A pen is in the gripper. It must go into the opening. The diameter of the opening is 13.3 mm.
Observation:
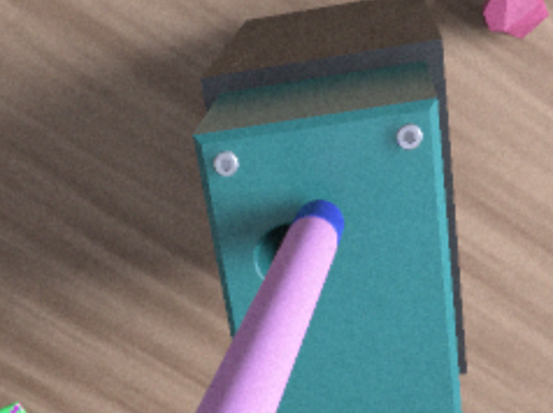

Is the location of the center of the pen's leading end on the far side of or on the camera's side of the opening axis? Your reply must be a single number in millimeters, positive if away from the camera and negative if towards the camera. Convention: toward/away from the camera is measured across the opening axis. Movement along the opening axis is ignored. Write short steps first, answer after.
Leading end at (320, 221), opening at (291, 258)
Gap along the axis ≈ 1.5 mm
Pushed straight in, it lands at (320, 219)
Its miss has a component of 43.4 px towards the camera
Scale that way ≈ 5.17 px/mm
Offset = 43.4 / 5.17 = 8.4 mm
Answer: -8.4

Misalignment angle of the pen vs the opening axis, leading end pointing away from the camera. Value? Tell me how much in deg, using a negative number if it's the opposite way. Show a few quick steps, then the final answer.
Leading end at (320, 221)
50 mm back along its center line: (272, 330)
If it were straight, that would be at (306, 325)
The difference has a component of 10.5 px away from the camera
At about 6.49 px/mm, that's 10.5 / 6.49 = 1.6 mm
Its rear end leans asin(1.6 / 50) = 2° that way, so its leading end points towards the camera
Answer: -2

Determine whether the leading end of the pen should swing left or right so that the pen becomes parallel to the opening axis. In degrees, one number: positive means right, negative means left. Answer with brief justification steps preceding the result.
Leading end at (320, 221)
50 mm back along its center line: (272, 330)
If it were straight, that would be at (306, 325)
The difference has a component of 33.2 px left
At about 7.0 px/mm, that's 33.2 / 7.0 = 4.7 mm
Its rear end leans asin(4.7 / 50) = 5° that way, so its leading end points right
Answer: -5

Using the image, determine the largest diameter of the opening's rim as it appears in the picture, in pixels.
70

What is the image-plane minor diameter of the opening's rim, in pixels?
66

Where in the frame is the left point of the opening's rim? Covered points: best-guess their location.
(257, 253)

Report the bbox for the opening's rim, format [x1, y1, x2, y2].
[256, 224, 326, 291]

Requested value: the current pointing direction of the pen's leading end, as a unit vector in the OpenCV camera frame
[0.20, -0.49, 0.85]

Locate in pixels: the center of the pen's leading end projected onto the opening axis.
(290, 261)
